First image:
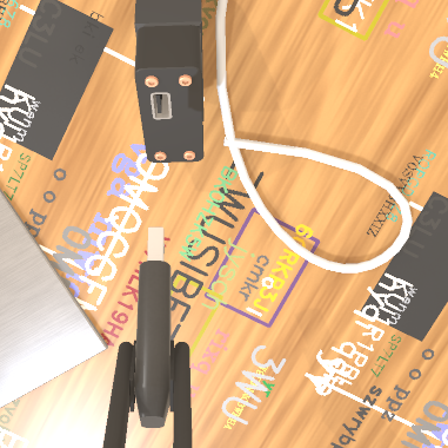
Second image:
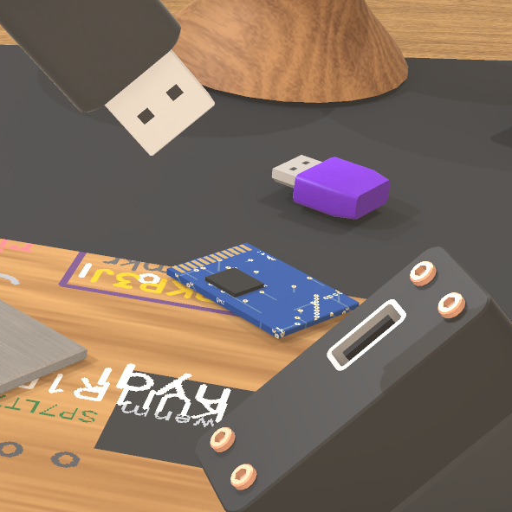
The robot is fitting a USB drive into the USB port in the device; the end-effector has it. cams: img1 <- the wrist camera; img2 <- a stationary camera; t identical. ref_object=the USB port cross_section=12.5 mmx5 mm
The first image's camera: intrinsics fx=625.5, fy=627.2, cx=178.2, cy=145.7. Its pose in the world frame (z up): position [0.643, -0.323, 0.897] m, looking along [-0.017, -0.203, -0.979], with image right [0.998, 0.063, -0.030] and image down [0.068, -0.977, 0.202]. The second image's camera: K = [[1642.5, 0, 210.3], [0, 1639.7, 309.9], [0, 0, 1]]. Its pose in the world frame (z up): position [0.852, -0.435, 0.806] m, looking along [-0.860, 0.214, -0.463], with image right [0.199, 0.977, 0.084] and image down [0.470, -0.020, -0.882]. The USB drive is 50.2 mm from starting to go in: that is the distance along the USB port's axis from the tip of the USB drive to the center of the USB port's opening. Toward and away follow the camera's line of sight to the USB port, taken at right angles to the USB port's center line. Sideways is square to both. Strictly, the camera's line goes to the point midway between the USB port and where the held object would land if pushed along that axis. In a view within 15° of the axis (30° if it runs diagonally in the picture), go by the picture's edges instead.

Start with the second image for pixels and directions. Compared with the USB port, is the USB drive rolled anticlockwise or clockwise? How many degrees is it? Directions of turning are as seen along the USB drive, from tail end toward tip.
3 deg clockwise
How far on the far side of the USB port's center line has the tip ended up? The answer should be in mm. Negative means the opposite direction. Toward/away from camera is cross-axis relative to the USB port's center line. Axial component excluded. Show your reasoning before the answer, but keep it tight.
The second image: tip at (180, 125), USB port at (366, 335)
The first image: tip at (156, 236), USB port at (161, 106)
Let g be the gap along the axis, d the offset away from the second image's camera, and s the offset to the right in the second image
s ≈ -0.2 mm
In the second image it looks 40.4 mm out along the axis: 0.8 g + 0.6 d = 40.4
In the first image it looks -0.6 mm across the axis (right is positive): -0.99 d - 0.12 s = -0.6
Solving: g = 50.0 mm, d = 0.6 mm
Final answer: 0.6
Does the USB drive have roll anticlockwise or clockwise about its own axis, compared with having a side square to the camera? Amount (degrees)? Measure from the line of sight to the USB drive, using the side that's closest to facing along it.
5 deg clockwise
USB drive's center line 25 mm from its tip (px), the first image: (154, 317)
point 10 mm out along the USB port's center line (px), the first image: (160, 129)
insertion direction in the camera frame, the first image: [0.00, -0.81, 0.59]
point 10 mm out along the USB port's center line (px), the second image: (332, 296)
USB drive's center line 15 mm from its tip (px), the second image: (116, 52)
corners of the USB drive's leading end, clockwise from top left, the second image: (144, 144), (208, 92), (216, 104), (151, 157)
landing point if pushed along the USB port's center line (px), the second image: (363, 334)
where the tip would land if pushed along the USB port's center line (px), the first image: (159, 106)
